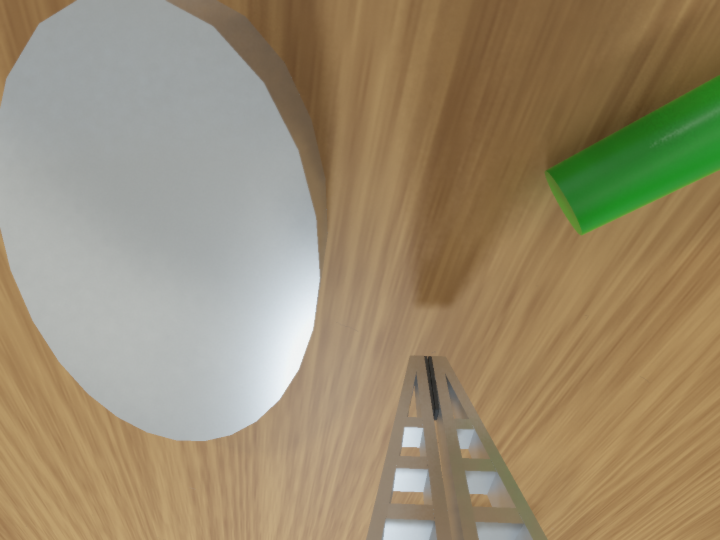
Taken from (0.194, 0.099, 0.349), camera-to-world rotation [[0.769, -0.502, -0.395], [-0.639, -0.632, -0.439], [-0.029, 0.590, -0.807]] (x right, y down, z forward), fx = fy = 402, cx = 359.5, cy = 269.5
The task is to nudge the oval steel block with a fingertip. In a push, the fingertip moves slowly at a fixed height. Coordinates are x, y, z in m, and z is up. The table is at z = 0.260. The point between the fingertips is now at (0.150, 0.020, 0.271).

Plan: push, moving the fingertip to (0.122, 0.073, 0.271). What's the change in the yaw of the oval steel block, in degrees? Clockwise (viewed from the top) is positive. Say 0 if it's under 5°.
0

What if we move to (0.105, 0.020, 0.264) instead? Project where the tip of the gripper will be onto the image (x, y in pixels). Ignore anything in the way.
(315, 400)
